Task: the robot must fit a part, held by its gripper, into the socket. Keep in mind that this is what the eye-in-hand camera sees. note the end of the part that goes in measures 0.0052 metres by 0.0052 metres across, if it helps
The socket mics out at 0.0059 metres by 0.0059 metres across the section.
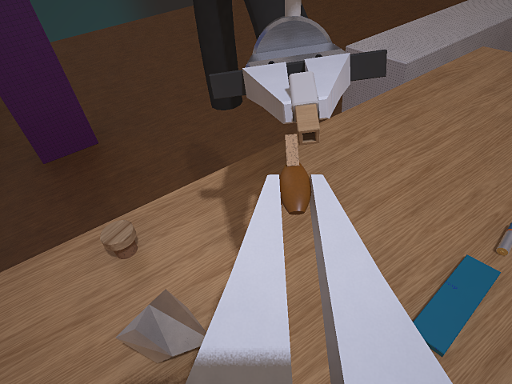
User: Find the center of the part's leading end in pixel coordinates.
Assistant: (290, 138)

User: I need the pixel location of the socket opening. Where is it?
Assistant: (309, 137)

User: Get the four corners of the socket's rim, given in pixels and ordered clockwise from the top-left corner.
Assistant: (302, 133), (315, 132), (315, 141), (303, 142)

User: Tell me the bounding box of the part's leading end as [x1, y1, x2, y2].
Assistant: [285, 133, 296, 142]

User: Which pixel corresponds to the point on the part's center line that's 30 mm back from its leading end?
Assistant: (295, 192)

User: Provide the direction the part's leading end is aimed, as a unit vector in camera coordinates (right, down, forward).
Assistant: [0.00, -0.82, 0.57]

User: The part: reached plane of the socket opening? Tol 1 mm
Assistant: Yes

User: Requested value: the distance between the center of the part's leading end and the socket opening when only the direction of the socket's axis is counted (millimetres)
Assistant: 0.2 mm

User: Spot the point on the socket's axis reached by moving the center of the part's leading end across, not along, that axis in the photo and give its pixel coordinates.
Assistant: (309, 137)

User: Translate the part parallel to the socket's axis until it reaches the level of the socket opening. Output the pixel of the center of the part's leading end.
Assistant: (290, 137)

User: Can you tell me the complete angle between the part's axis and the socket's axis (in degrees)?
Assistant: 1 degree

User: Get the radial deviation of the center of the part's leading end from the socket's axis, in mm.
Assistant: 8.4 mm
